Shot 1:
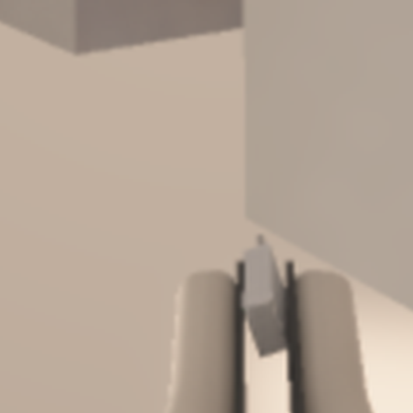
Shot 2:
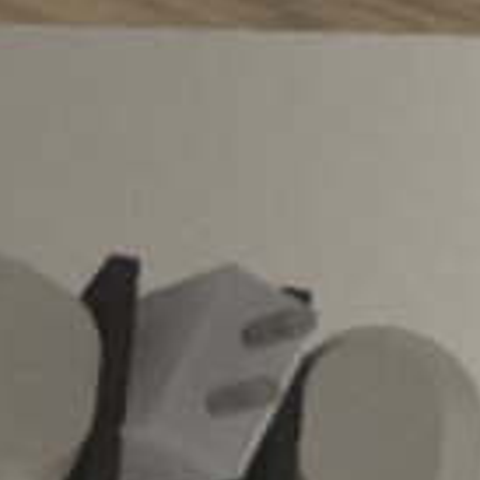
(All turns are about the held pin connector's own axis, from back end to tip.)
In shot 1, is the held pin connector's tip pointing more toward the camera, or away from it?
Away
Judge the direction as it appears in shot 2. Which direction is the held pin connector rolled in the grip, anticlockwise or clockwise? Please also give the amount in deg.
18° clockwise
